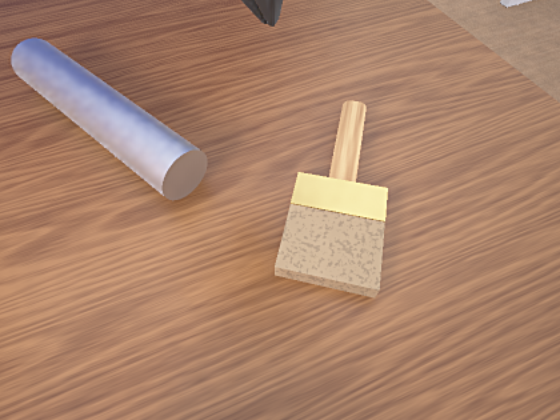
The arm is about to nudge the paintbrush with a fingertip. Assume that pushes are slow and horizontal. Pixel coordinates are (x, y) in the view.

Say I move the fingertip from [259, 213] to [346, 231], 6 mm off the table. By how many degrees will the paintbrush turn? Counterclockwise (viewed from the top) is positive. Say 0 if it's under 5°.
25
